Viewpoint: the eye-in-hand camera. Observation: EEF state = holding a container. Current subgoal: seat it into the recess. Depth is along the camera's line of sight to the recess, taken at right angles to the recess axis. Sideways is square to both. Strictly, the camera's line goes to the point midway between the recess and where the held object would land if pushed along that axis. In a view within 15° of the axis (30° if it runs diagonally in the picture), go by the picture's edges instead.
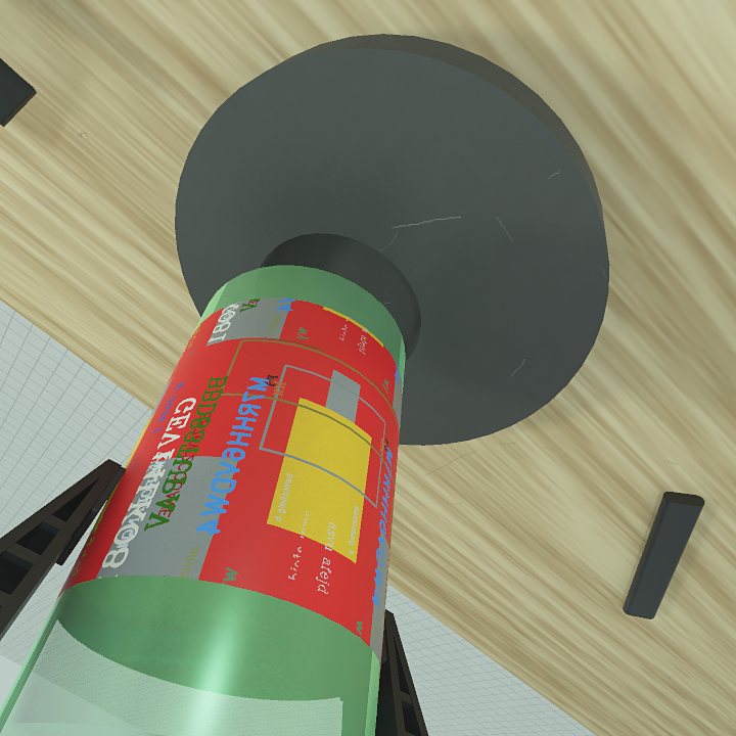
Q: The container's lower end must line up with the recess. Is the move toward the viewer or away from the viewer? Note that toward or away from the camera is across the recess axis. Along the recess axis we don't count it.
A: Away
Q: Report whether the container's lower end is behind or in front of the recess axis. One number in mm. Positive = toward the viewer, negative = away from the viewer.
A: 11.4
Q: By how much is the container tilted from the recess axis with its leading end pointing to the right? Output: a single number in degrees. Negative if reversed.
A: -10
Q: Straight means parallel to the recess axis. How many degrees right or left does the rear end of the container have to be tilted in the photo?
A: 10° left.
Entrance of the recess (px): (335, 313)
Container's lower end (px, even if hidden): (304, 347)
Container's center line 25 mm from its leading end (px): (288, 406)
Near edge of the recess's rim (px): (373, 248)
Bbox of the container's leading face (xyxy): [211, 267, 398, 409]
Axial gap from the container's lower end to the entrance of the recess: 36.2 mm
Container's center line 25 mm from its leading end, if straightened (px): (273, 400)
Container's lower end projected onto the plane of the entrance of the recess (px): (339, 287)
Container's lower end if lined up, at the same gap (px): (302, 374)
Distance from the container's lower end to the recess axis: 12.0 mm
